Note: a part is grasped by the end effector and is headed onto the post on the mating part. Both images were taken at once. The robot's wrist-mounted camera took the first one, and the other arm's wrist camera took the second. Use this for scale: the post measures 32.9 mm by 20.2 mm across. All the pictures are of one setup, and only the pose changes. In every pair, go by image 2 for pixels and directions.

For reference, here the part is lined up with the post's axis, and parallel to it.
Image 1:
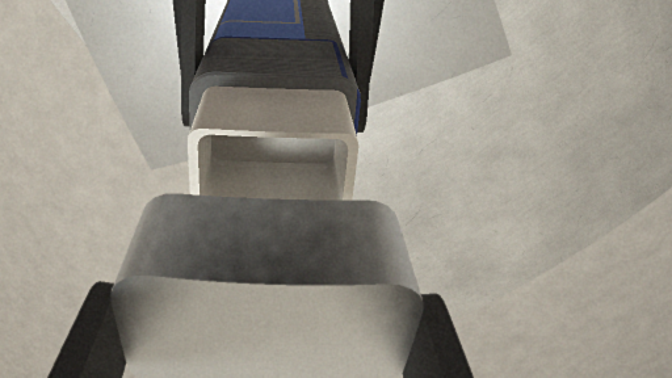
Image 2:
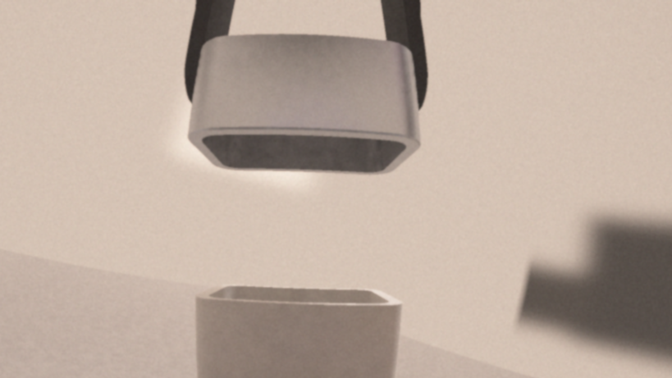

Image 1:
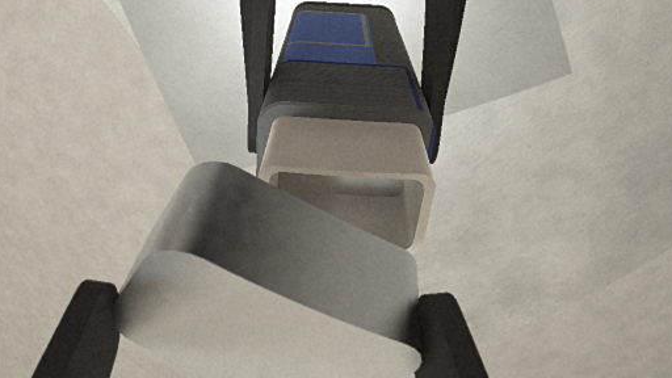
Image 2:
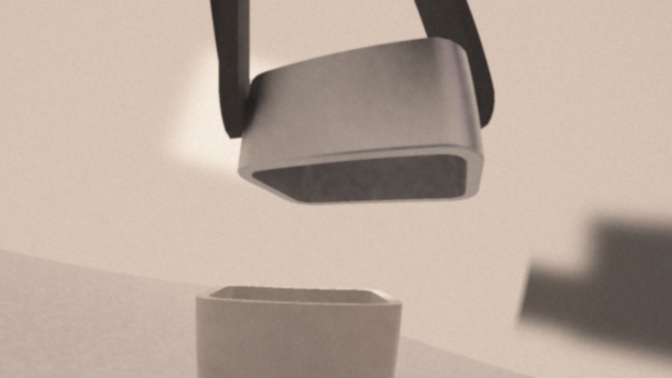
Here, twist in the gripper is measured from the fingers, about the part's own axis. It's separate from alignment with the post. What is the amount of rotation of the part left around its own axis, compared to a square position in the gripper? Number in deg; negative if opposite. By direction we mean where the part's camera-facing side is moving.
27

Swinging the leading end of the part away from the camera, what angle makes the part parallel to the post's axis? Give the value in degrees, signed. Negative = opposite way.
5

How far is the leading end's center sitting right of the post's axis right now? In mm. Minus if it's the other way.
11
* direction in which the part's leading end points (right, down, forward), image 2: [-0.07, 0.99, -0.14]

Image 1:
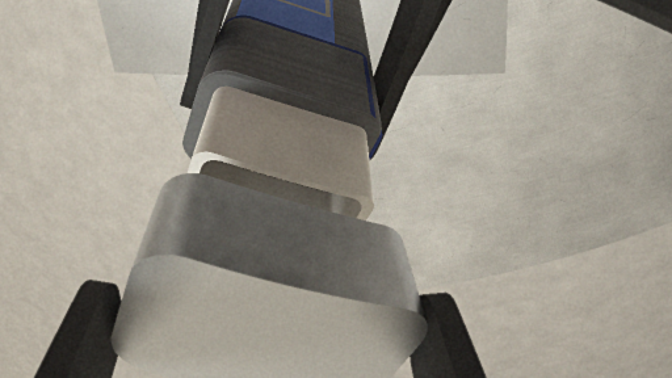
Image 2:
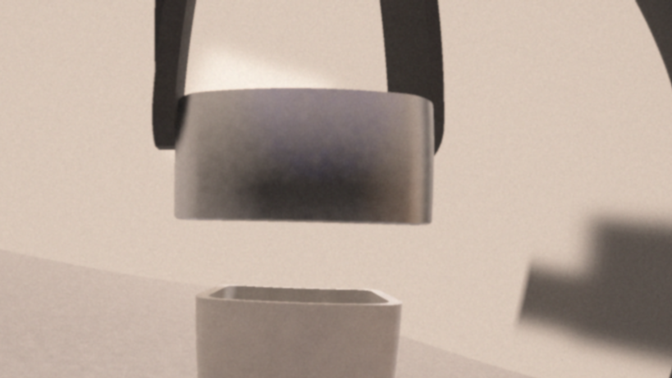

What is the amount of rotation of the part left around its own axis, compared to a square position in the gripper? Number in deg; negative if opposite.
18

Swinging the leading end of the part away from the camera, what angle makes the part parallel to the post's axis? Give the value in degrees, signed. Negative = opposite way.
-10

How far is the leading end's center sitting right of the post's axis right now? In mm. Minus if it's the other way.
0
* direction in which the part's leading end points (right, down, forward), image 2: [-0.02, 0.99, 0.13]

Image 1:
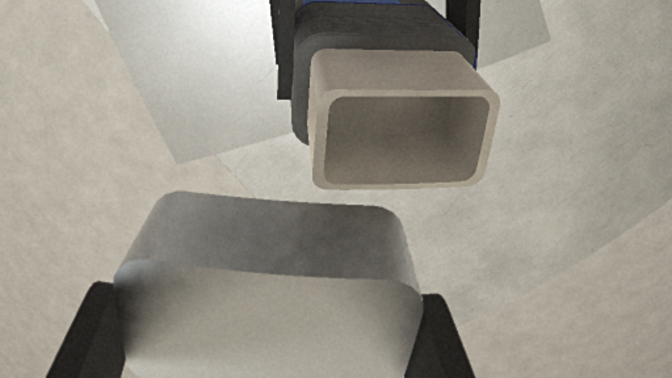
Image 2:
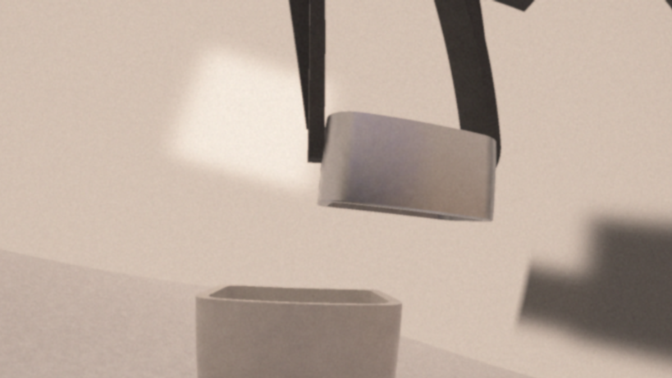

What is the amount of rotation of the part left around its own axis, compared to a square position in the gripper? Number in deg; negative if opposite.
1

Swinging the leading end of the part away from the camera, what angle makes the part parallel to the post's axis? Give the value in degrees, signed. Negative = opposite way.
-5

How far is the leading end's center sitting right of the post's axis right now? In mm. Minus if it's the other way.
20
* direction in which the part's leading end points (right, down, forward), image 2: [-0.10, 0.99, 0.05]

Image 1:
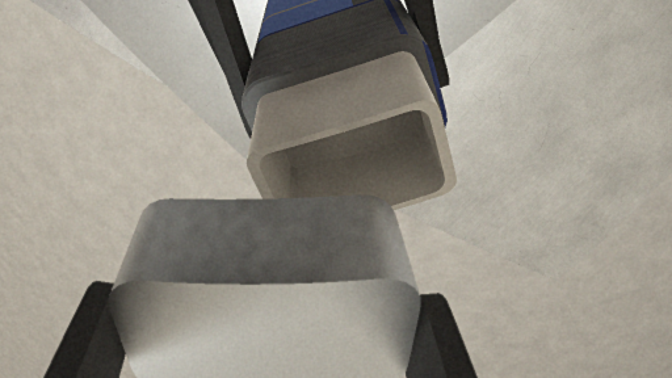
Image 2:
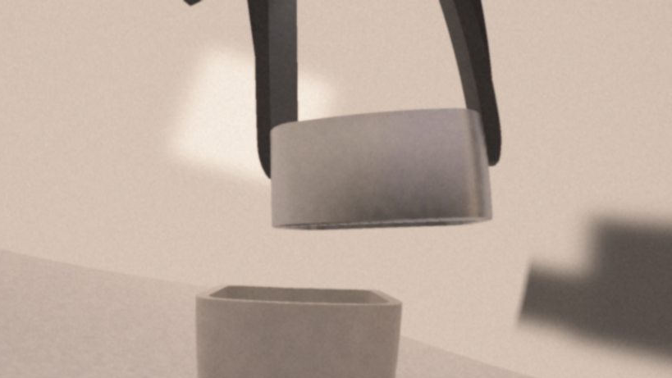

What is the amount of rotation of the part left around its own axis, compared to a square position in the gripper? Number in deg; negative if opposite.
-4

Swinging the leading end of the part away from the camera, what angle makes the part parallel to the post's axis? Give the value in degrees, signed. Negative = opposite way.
-2

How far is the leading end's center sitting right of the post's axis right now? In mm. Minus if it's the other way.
15
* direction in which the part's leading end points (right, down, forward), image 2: [0.03, 1.00, -0.02]
